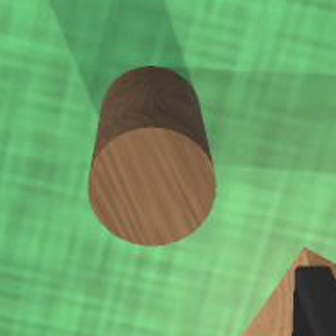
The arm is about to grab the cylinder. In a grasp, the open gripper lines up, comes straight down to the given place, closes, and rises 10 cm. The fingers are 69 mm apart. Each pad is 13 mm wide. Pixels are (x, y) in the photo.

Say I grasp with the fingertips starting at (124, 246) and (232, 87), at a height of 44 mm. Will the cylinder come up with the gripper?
Yes.
